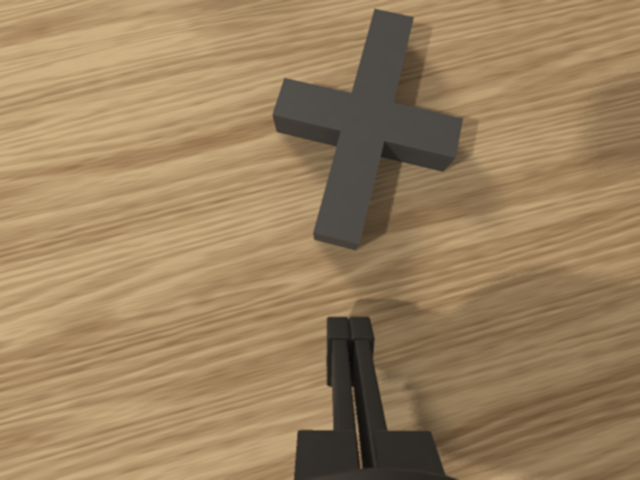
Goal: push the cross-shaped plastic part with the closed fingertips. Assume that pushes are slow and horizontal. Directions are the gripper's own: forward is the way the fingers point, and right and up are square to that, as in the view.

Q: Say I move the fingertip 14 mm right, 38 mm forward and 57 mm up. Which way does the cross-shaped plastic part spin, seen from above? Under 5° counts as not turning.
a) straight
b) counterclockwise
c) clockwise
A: a

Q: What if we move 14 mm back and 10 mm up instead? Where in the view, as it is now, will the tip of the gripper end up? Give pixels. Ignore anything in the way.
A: [350, 342]

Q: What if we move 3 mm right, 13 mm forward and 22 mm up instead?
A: [353, 283]
